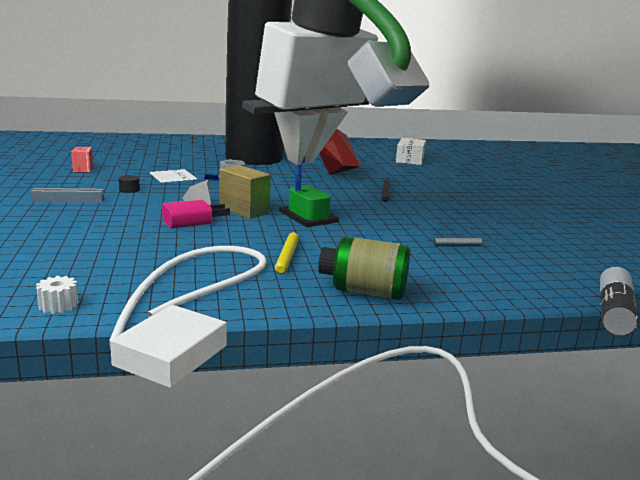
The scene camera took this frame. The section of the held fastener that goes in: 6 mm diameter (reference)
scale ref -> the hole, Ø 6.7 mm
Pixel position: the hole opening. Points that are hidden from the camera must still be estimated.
(305, 190)

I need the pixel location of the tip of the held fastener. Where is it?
(297, 190)

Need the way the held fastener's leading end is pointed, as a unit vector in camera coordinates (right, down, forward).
[-0.05, 0.91, 0.40]

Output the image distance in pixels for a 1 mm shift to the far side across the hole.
0.3

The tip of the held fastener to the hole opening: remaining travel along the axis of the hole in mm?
2.1 mm

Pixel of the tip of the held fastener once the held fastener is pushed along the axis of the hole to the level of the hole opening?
(297, 192)

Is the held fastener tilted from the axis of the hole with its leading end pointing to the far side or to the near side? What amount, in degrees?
Hard to tell from this view: probably between 23° to the near side and 12° to the far side. A closer look or another angle would help.

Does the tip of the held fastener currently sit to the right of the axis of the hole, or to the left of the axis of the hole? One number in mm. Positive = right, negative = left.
-6.8

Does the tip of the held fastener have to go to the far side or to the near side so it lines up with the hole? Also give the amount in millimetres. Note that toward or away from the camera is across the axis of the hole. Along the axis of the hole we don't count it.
Unclear from this view: probably between 5.0 mm to the near side and 9.0 mm to the far side. I'd look again from closer, or from another side.

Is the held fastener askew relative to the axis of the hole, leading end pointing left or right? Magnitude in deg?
Right, 1°
